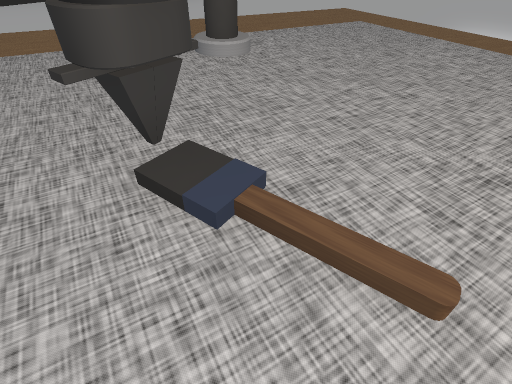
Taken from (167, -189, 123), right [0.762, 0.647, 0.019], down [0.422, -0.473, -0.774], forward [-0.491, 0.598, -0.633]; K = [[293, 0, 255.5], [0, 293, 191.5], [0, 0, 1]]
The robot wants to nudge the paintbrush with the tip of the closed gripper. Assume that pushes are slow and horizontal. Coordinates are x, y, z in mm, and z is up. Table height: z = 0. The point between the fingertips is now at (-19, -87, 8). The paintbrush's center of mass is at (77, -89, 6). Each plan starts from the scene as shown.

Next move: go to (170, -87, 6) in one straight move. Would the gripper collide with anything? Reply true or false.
true

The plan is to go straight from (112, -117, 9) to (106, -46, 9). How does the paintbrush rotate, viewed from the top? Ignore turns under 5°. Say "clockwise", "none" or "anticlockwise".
anticlockwise

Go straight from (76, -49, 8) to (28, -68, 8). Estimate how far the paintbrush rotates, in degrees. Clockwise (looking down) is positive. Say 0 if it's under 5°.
0

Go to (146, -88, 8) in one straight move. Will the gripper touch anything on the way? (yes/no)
yes

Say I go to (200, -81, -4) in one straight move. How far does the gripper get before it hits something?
About 19 mm

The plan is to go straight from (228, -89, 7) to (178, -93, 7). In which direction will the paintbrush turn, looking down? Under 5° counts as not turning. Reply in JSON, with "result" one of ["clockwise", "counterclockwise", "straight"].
{"result": "straight"}

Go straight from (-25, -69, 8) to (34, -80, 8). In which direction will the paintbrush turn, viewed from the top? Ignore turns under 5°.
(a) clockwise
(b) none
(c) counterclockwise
b

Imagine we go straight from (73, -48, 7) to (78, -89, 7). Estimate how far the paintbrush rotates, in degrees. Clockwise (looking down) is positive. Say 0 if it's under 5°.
0

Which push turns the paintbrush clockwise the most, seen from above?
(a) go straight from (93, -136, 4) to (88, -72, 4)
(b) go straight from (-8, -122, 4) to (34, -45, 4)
(b)

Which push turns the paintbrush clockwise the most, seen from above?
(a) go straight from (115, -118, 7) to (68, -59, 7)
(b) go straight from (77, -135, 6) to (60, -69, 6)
(b)

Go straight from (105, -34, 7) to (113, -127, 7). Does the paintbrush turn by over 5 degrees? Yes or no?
Yes

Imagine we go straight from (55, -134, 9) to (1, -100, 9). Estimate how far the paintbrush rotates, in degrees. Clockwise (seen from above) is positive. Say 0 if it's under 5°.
12
